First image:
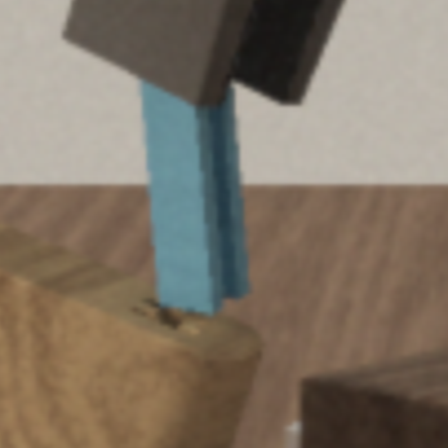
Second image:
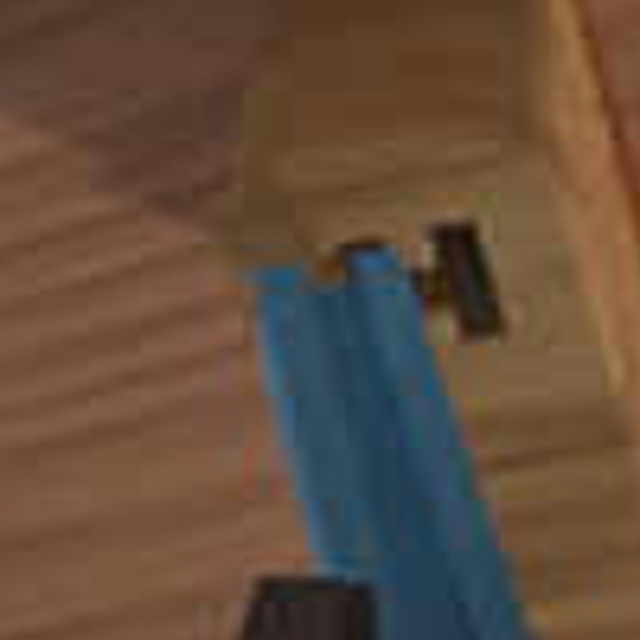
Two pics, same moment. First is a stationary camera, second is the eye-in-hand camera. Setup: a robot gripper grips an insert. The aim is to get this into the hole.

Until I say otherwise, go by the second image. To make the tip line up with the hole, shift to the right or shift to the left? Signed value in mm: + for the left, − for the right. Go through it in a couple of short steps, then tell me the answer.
Tip at (326, 298), hole at (418, 292)
Gap along the axis ≈ 2.3 mm
Pushed straight in, it lands at (329, 278)
Its miss has a component of 89.7 px to the left
Scale that way ≈ 16.05 px/mm
Offset = 89.7 / 16.05 = 5.6 mm
Answer: -5.6
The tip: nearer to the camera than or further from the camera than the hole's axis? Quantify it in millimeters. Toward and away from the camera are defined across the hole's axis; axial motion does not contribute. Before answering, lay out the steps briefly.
The second image: tip at (326, 298), hole at (418, 292)
The first image: tip at (205, 301), hole at (171, 316)
Let g be the gap along the axis, d the offset away from the second image's camera, and s the offset to the right in the second image
s ≈ -5.6 mm
In the second image it looks 0.8 mm out along the axis: 0.59 g + 0.81 d + 0.03 s = 0.8
In the first image it looks 3.3 mm out along the axis: 0.96 g + 0.17 d - 0.22 s = 3.3
Solving: g = 2.2 mm, d = -0.4 mm
Answer: 0.4 mm nearer
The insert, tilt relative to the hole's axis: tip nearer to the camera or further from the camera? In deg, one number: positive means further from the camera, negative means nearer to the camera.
-14
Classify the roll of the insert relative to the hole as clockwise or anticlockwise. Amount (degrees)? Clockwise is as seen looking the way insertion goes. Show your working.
Across its tip, its midline runs from (262, 308) to (391, 287)
Matched to the hole, that would run from (264, 317) to (389, 278)
So it's rolled about 13° clockwise
Answer: 13° clockwise
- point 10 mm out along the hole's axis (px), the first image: (193, 248)
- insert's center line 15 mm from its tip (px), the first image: (196, 198)
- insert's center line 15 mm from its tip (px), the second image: (382, 487)
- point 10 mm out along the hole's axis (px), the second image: (412, 387)
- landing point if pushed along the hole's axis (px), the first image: (200, 316)
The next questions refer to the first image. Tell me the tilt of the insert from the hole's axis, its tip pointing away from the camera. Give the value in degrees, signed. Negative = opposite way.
6
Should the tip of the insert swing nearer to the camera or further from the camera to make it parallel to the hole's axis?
nearer
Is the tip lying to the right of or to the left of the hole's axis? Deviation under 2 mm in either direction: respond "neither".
right
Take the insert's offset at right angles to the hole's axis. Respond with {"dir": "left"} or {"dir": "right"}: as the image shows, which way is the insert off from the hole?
{"dir": "right"}
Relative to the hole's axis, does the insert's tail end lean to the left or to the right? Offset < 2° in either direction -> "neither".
left
